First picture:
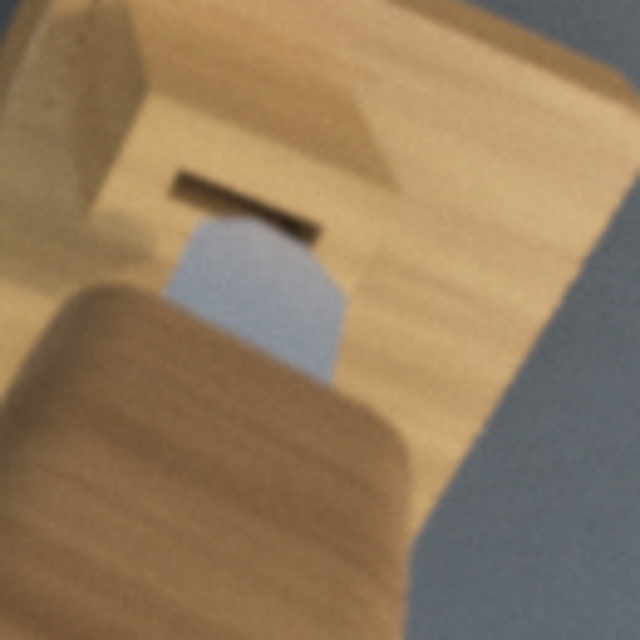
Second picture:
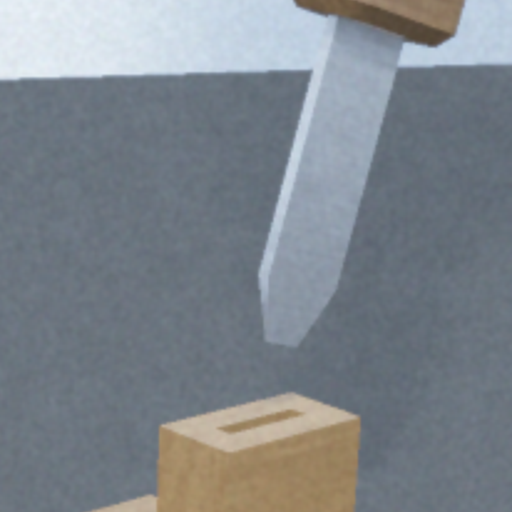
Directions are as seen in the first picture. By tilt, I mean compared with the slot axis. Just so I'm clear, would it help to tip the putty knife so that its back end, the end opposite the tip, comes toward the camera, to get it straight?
No
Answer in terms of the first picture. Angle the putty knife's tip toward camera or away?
toward
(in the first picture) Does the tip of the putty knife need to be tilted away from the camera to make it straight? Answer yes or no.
no
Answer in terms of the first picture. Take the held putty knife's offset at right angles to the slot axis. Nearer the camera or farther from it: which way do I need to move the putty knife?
Farther from it.
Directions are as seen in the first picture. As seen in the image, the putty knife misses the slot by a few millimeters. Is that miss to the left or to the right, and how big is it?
To the right, 1.9 mm
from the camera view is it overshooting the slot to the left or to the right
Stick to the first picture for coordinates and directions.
to the right
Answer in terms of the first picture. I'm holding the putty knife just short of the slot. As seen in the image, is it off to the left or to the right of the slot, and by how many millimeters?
To the right, 1.9 mm
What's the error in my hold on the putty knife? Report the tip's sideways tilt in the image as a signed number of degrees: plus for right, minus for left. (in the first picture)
10°
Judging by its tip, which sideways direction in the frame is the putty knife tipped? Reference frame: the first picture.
Right
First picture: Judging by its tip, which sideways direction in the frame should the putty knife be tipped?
Left
